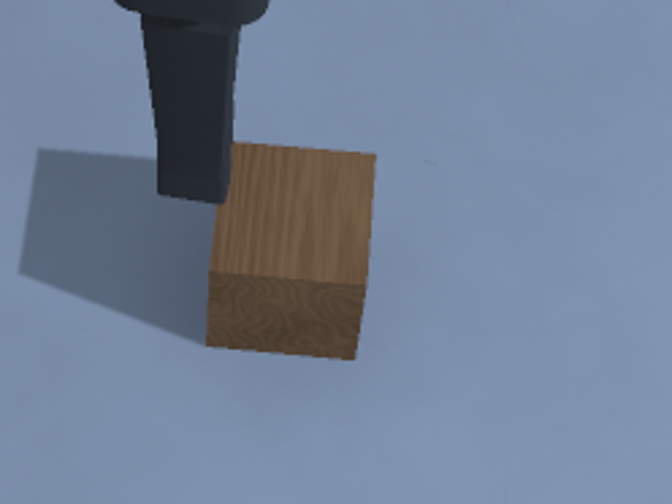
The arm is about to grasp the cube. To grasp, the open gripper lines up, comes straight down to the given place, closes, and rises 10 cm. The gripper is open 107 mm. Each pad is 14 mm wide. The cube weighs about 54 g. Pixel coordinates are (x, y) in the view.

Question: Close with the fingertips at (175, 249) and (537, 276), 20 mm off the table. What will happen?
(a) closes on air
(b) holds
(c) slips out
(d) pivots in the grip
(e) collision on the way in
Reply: b
